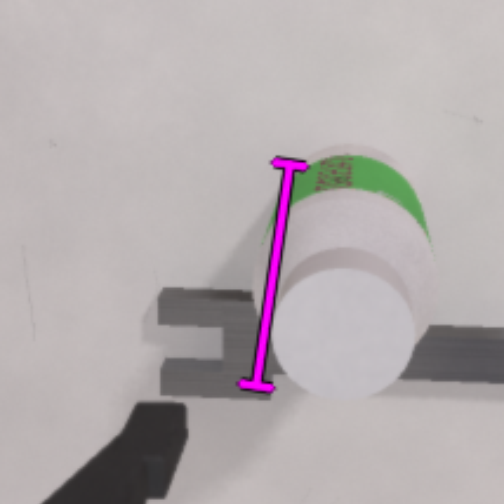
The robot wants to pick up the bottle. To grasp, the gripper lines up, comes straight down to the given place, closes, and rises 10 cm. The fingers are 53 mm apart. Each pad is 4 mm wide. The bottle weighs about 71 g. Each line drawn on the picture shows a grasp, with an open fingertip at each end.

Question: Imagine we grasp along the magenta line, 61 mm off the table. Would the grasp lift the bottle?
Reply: No.
